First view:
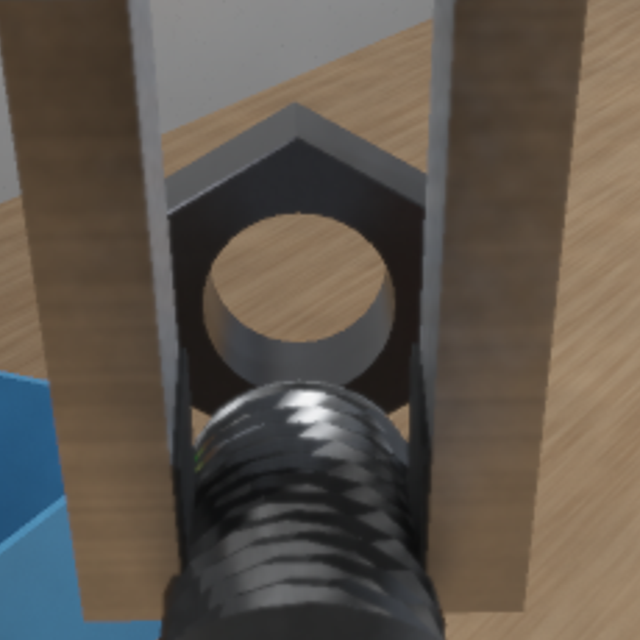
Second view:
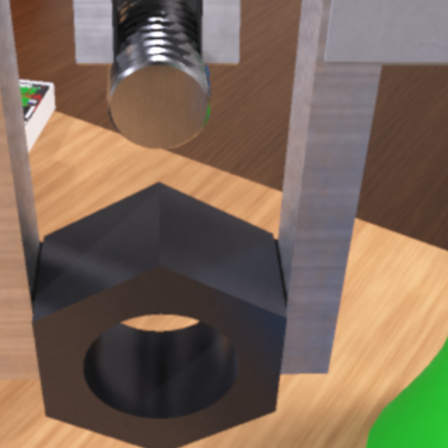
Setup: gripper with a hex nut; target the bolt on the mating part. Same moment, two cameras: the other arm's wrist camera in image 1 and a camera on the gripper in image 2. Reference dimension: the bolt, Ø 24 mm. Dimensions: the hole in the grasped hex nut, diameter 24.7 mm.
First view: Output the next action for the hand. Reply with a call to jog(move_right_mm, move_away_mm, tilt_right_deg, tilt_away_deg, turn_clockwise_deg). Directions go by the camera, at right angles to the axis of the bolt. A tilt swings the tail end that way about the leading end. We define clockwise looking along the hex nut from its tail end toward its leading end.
jog(-0.2, -0.2, 0, 0, 0)
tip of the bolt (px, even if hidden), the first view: (300, 487)
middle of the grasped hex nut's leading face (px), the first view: (299, 306)
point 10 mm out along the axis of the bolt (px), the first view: (299, 447)
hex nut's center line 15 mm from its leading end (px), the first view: (298, 270)
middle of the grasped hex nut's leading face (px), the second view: (160, 282)
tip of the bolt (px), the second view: (159, 108)
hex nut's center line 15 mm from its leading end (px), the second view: (160, 344)
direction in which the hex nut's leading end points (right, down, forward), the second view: [-0.05, -0.65, 0.75]
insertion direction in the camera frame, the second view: [-0.05, -0.66, 0.75]
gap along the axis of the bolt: 56.7 mm
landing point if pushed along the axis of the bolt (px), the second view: (158, 109)
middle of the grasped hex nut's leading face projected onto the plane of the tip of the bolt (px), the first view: (303, 489)
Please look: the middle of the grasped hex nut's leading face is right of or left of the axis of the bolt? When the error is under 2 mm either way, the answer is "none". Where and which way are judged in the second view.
none
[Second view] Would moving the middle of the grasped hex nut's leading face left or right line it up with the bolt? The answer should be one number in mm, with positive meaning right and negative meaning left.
0.2
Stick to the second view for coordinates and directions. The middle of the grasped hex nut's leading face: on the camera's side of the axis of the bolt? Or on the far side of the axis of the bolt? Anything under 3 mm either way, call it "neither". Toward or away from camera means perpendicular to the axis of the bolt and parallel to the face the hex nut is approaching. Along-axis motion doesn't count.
neither
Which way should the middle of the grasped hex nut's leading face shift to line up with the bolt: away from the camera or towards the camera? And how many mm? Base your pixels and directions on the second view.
0.2 mm towards
